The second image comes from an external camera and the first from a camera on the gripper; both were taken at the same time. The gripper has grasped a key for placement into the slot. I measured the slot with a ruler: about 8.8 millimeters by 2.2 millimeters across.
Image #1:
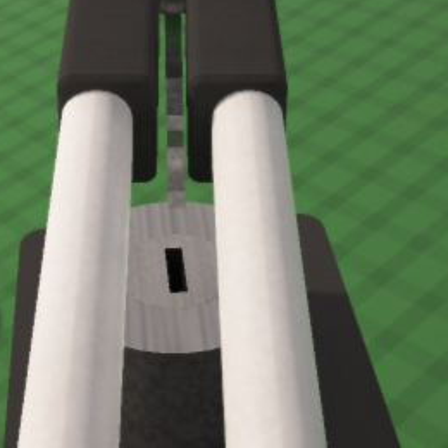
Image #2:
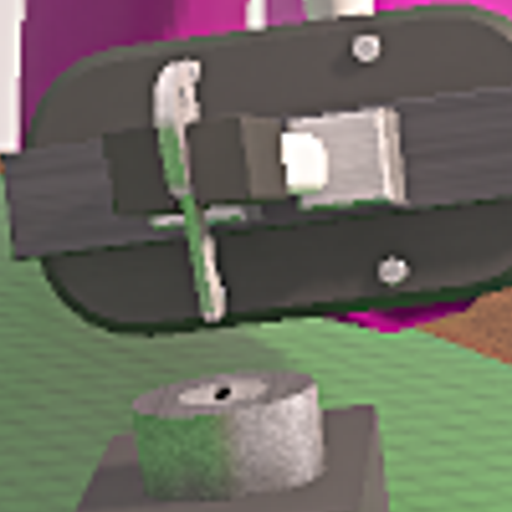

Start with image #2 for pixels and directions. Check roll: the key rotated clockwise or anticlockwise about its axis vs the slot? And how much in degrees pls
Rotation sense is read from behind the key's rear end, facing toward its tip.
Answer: Clockwise, 5°
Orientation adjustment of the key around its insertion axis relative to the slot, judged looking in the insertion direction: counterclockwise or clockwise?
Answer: counterclockwise
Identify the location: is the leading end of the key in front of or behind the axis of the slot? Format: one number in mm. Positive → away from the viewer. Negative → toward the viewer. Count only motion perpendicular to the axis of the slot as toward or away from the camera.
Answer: 3.5
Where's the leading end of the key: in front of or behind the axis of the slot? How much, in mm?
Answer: Behind, 3.5 mm
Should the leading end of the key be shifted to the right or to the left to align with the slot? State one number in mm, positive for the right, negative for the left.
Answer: -0.4
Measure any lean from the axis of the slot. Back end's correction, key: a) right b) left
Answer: a
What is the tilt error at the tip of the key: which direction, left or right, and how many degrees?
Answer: Right, 2°
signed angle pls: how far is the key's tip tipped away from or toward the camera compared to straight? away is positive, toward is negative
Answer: +14°
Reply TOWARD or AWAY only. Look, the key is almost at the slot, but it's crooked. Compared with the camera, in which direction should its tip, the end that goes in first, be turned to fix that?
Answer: TOWARD
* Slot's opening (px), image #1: (175, 269)
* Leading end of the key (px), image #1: (176, 204)
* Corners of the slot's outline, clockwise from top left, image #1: (164, 248), (181, 247), (188, 292), (169, 293)
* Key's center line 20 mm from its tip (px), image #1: (173, 37)
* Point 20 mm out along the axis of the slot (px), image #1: (173, 126)
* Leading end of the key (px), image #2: (214, 317)
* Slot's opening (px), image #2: (223, 392)
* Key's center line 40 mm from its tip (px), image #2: (171, 85)
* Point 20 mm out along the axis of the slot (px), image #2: (205, 270)
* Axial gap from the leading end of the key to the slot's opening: 11.7 mm
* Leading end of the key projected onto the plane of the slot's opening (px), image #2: (224, 388)
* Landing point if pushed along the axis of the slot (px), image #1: (178, 288)
